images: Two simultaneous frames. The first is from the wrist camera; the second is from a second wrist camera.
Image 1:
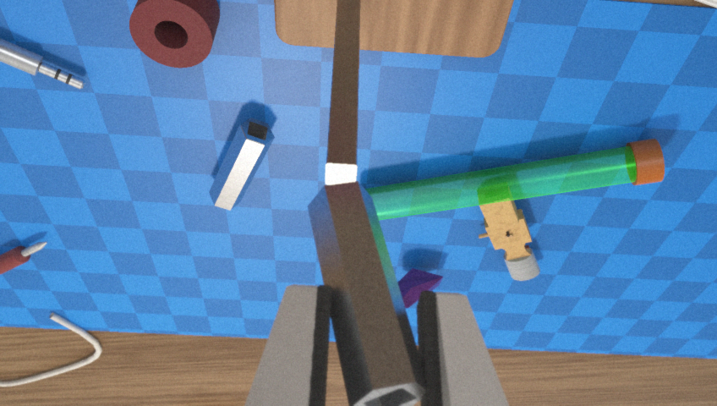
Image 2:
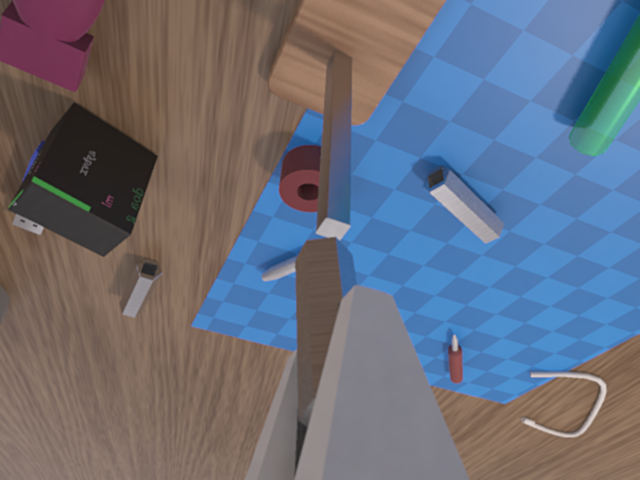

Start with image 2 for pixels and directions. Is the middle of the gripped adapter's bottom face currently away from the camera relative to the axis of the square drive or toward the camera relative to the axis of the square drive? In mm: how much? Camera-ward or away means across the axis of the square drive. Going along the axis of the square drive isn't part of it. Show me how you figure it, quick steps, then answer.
Image 2: leading end at (323, 256), square drive at (333, 229)
Image 1: leading end at (339, 200), square drive at (340, 174)
Let g be the gap along the axis, d the offset away from image 2's camera, and s the offset to the right in image 2
s ≈ -1.9 mm
In image 2 it looks 6.2 mm out along the axis: 0.76 g + 0.64 d + 0.01 s = 6.2
In image 1 it looks 0.0 mm across the axis (right is positive): -0.92 d + 0.38 s = 0.0
Solving: g = 8.8 mm, d = -0.8 mm
Answer: toward, 0.8 mm
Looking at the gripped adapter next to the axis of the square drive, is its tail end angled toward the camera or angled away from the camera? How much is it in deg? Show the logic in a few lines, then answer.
If it were straight, the gripped adapter would be seen about 53° from end-on
It's seen about 41° from end-on
Its tail end leans 53 - 41 = 12° toward the camera, so its leading end points away from the camera
Answer: toward, 12°
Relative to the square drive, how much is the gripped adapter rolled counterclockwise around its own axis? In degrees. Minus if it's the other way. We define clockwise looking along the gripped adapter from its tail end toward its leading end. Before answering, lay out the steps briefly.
Across its leading end, its midline runs from (296, 259) to (350, 253)
Matched to the square drive, that would run from (298, 249) to (348, 264)
So it's rolled about 31° counterclockwise
Answer: +31
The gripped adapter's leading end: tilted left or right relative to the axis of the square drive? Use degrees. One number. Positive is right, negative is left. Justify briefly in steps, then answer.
Leading end at (323, 256)
20 mm back along its center line: (329, 323)
If it were straight, that would be at (319, 336)
The difference has a component of 9.0 px right
At about 5.05 px/mm, that's 9.0 / 5.05 = 1.8 mm
Its tail end leans asin(1.8 / 20) = 5° that way, so its leading end points left
Answer: -5
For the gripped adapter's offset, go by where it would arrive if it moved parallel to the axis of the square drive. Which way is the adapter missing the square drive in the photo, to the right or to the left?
It's missing it to the left.
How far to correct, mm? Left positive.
-1.9 mm
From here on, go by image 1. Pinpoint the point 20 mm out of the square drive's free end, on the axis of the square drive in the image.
(337, 254)
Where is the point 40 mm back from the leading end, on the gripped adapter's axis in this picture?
(389, 397)
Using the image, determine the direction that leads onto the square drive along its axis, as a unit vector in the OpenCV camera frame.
[0.01, -0.77, 0.64]
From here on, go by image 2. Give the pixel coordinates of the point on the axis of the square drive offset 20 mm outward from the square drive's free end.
(330, 301)
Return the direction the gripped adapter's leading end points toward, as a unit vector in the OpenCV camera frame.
[-0.05, -0.63, 0.78]
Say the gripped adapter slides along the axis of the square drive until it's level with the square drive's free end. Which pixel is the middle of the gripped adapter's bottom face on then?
(325, 227)
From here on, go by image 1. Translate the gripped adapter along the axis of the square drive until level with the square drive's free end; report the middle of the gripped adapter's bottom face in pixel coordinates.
(341, 168)
